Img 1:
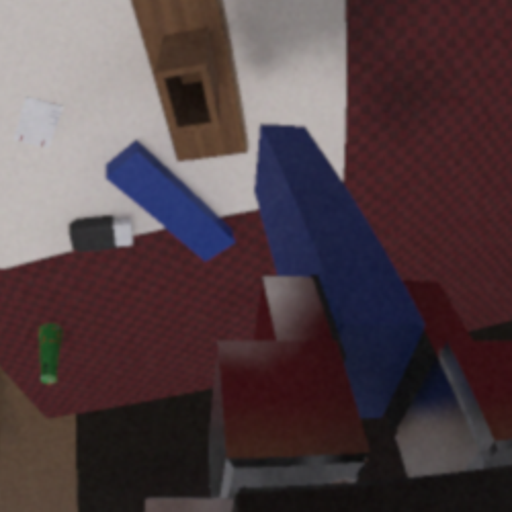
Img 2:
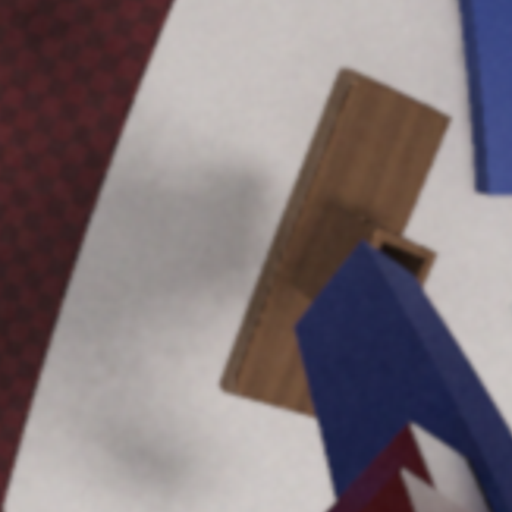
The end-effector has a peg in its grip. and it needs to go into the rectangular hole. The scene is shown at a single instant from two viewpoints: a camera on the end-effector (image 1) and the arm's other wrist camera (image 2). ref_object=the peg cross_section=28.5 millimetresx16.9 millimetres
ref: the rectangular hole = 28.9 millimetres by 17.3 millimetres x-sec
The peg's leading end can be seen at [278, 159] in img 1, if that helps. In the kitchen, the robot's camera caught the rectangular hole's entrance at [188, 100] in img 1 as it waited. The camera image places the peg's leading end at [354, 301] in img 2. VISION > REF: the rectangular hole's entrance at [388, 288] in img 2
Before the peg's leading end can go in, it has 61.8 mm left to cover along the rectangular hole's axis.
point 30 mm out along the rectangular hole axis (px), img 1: [185, 131]
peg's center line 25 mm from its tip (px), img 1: [292, 188]
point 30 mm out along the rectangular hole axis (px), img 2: [425, 312]
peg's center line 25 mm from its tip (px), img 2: [374, 345]
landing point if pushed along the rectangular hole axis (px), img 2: [289, 252]
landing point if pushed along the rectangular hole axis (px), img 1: [265, 89]
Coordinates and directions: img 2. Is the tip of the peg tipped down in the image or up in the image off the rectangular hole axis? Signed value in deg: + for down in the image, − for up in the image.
-8
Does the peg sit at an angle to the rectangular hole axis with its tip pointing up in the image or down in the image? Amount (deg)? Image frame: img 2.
8 degrees up
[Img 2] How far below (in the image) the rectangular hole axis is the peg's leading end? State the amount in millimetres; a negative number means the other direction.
-11.7
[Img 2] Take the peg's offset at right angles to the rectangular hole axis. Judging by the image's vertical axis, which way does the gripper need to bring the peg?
Down
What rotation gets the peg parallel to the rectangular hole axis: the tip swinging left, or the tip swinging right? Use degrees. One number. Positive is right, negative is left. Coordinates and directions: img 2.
-9
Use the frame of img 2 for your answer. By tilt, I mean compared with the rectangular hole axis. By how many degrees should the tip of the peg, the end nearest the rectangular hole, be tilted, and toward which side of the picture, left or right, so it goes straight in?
9° to the left
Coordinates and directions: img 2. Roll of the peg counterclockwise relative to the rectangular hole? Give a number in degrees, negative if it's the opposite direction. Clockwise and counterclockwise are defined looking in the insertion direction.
-12
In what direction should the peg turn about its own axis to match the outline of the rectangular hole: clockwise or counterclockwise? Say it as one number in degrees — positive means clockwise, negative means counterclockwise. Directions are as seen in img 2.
-12
